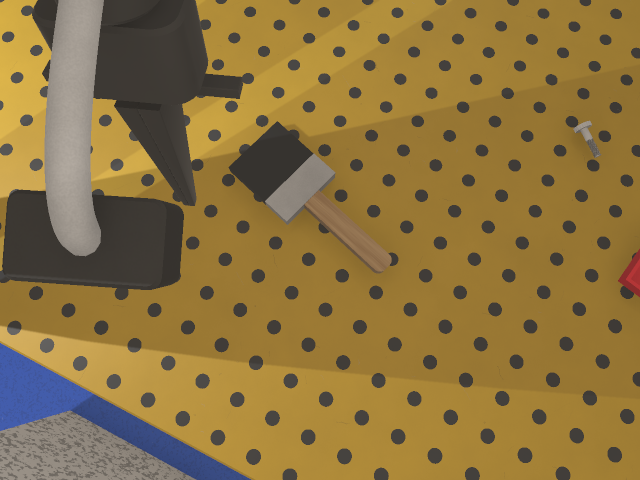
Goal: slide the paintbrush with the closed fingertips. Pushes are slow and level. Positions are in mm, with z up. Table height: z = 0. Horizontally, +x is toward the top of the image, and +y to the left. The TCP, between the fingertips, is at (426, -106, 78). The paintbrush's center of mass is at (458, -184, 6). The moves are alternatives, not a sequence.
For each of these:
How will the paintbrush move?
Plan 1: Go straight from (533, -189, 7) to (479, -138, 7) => It slides, and turns counterclockwise by about 30° (seen from above).
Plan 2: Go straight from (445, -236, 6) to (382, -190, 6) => It slides, and turns clockwise by about 40° (seen from above).
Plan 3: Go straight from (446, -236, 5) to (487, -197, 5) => It slides, and turns counterclockwise by about 20° (seen from above).
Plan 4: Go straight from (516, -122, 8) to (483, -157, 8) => It slides along with almost no turn.
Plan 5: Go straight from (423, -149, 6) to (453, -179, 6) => It slides along with almost no turn.
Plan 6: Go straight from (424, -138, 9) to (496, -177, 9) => It slides, and turns clockwise by about 35° (seen from above).
